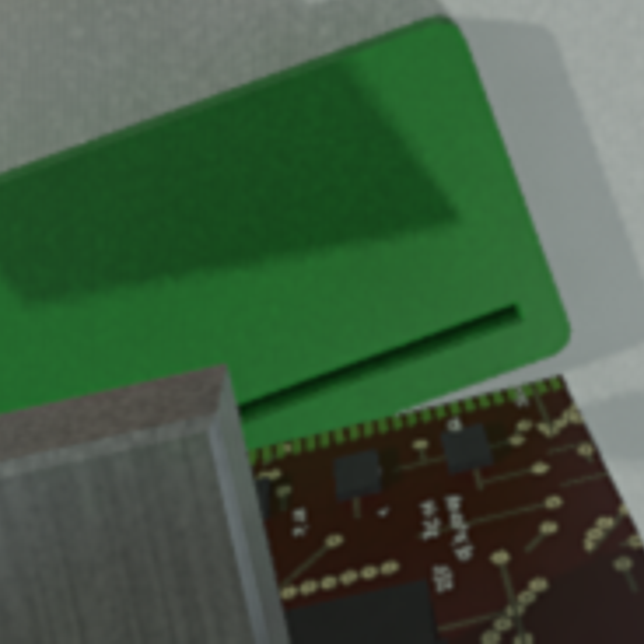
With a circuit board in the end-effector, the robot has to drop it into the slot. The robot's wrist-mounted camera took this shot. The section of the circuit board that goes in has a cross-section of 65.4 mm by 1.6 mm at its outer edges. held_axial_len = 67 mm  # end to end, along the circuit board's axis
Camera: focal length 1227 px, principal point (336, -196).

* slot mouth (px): (314, 386)
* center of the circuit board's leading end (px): (330, 435)
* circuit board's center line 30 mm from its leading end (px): (338, 567)
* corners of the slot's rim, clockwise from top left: (112, 452), (511, 306), (516, 320), (117, 466)
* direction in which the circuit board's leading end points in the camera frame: [-0.03, 0.02, 1.00]
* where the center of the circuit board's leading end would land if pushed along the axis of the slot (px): (331, 370)
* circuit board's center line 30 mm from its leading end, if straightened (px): (330, 573)
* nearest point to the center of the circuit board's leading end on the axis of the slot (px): (312, 454)
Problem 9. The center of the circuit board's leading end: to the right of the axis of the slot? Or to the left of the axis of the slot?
right
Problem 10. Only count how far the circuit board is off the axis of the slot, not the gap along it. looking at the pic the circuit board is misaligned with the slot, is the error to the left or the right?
to the right
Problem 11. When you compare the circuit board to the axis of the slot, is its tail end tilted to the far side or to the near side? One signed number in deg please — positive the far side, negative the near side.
-1.3
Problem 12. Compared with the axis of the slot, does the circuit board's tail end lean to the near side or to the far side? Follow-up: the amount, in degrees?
near side, 1.3°
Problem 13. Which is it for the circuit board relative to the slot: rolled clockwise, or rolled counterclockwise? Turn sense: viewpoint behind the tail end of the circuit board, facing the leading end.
clockwise
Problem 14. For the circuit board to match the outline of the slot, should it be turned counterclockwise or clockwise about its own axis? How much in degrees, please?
counterclockwise, 7.4°
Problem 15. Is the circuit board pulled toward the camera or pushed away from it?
pulled
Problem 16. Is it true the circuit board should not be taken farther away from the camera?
No
